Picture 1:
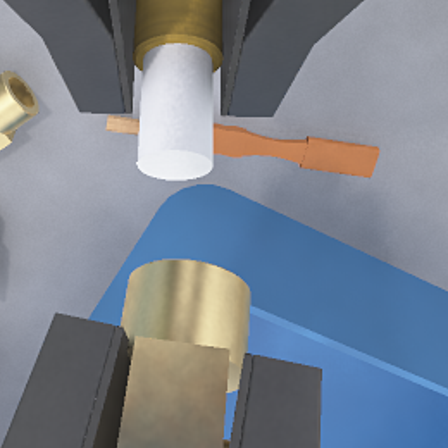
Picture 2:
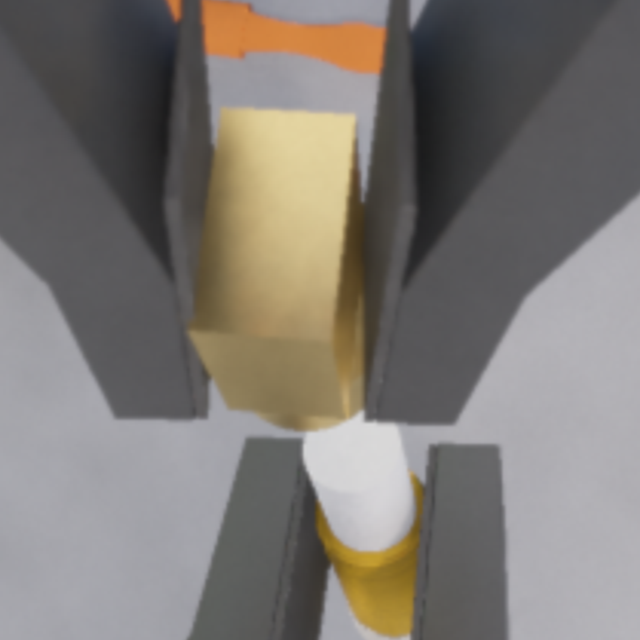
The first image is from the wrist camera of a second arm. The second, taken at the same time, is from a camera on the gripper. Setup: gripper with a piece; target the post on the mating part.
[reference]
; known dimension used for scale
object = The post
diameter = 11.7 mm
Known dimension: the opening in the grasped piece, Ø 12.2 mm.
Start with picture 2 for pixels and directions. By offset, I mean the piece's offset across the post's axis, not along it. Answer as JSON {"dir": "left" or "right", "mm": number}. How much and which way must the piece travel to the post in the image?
{"dir": "right", "mm": 1.4}
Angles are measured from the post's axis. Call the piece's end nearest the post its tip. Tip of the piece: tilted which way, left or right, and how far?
2° to the left
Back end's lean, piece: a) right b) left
a
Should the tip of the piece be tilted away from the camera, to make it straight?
No
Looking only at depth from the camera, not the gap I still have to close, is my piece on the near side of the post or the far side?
It's on the far side.
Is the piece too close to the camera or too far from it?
Too far
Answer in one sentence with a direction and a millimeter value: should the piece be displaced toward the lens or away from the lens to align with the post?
It should be displaced 3.2 mm toward the lens.
